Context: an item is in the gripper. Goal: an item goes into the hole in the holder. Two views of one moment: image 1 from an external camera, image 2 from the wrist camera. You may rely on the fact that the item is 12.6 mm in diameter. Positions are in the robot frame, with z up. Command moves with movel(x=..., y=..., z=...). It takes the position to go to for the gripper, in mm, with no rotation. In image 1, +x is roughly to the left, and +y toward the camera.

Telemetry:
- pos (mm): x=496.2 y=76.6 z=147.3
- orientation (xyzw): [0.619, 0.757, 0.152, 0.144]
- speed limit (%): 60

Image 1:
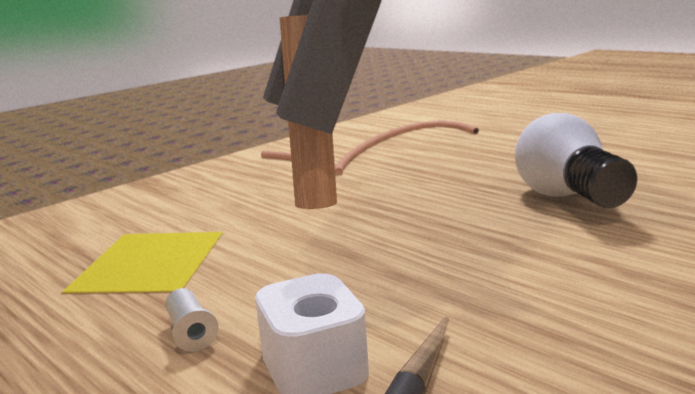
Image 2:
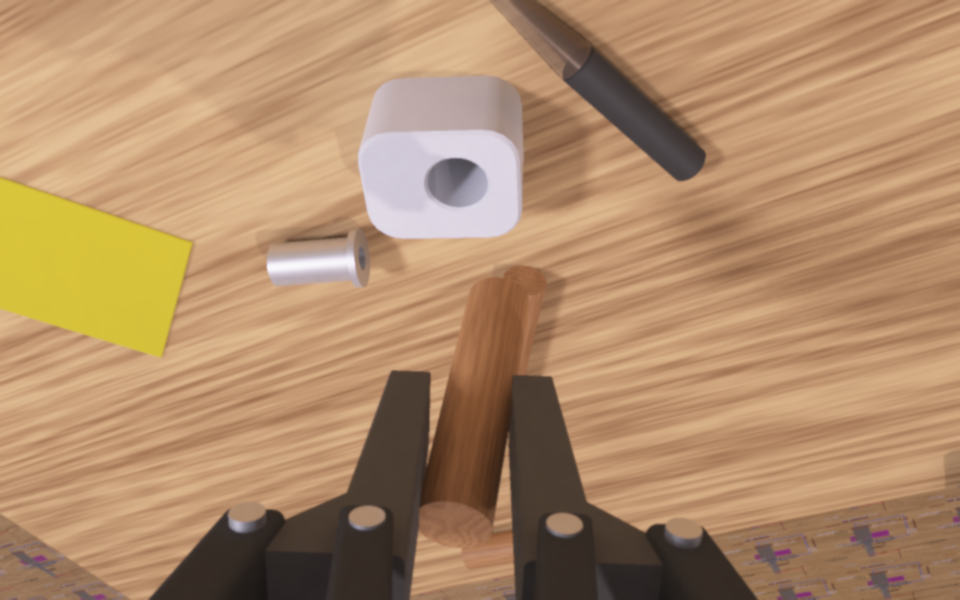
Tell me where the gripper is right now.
x=496.2 y=76.6 z=147.3
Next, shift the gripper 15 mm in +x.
movel(x=511.2, y=76.6, z=147.3)
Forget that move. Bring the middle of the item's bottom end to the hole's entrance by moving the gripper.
movel(x=499.4, y=65.8, z=107.6)
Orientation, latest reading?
[0.619, 0.757, 0.152, 0.144]
